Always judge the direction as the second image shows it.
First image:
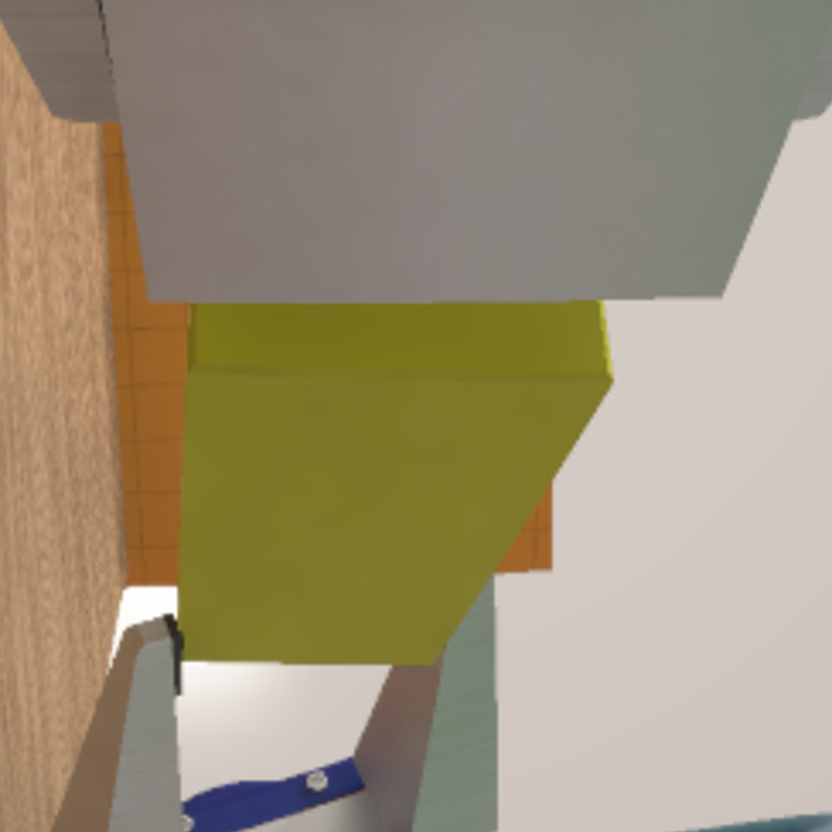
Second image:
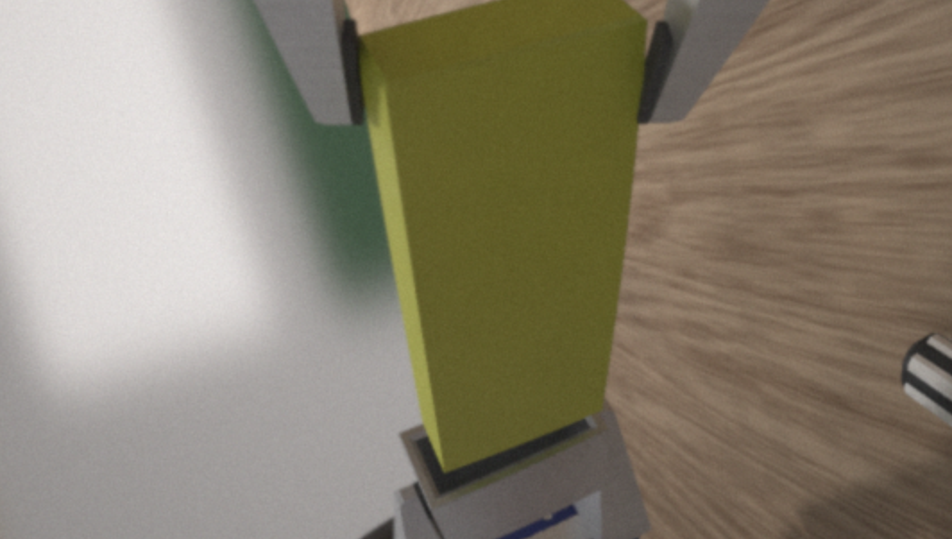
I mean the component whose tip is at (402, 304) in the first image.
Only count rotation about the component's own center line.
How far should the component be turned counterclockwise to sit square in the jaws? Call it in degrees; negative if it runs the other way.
-20
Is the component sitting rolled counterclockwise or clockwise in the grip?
Counterclockwise
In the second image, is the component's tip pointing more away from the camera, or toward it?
Away
